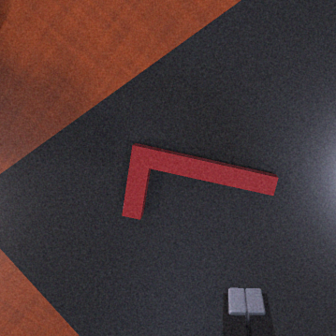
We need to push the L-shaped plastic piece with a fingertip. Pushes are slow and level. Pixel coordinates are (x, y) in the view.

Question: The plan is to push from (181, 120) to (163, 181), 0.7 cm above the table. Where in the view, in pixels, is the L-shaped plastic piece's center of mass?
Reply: (186, 175)

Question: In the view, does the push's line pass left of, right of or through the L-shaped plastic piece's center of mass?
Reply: Left of it

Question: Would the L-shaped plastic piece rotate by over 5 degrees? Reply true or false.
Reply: true
